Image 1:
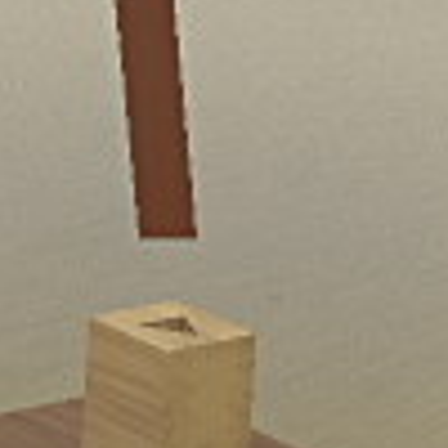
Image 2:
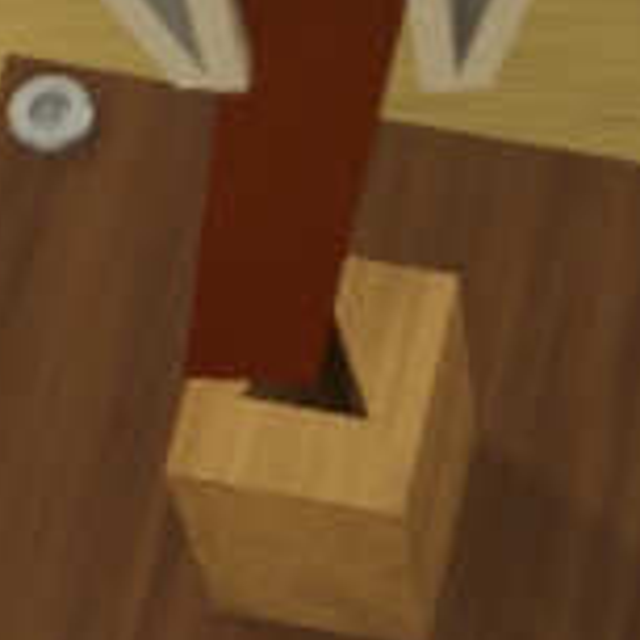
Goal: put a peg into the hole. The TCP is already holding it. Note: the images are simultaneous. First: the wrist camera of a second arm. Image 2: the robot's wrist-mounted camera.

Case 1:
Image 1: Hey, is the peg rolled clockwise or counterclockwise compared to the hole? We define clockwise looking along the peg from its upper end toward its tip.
counterclockwise

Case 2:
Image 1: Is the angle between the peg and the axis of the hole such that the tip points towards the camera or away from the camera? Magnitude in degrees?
away, 6 deg

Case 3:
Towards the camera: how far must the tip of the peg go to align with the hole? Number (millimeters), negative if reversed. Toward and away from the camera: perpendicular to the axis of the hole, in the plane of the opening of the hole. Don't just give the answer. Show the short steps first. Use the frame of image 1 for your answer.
Image 1: tip at (170, 233), hole at (172, 325)
Image 2: tip at (251, 346), hole at (313, 372)
Let g be the gap along the axis, d the offset away from image 1's camera, and s the offset to the right in image 1
s ≈ -1.0 mm
In image 1 it looks 13.1 mm out along the axis: 0.95 g + 0.3 d = 13.1
In image 2 it looks -3.5 mm across the axis (right is positive): -0.91 d - 0.4 s = -3.5
Solving: g = 12.4 mm, d = 4.3 mm
Final answer: 4.3
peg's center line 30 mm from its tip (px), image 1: (151, 34)
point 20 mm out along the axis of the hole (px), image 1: (180, 189)
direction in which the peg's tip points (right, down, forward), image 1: [0.10, 0.96, 0.27]
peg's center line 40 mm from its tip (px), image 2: (297, 82)
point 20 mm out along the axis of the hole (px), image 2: (283, 246)
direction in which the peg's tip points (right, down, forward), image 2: [-0.17, 0.32, 0.93]
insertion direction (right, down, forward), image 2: [0.00, 0.38, 0.93]
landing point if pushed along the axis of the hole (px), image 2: (271, 419)
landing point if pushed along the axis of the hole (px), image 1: (165, 315)
